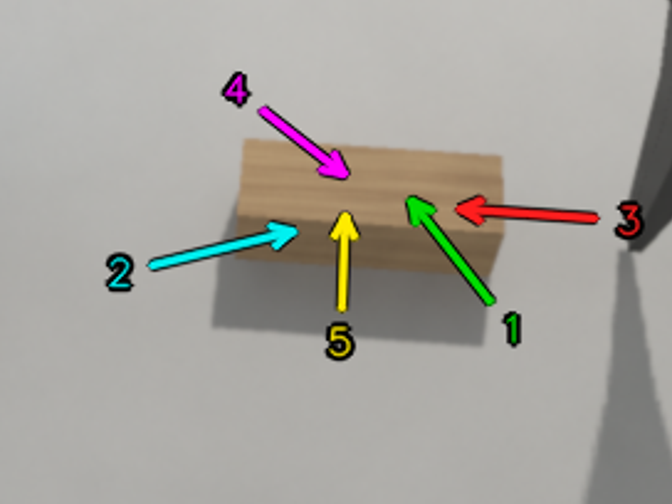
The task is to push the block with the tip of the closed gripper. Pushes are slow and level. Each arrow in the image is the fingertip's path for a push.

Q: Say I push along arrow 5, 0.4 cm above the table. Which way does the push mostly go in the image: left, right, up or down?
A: up

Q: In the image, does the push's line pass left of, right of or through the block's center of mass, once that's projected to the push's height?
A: Left of it

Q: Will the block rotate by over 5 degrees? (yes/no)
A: yes
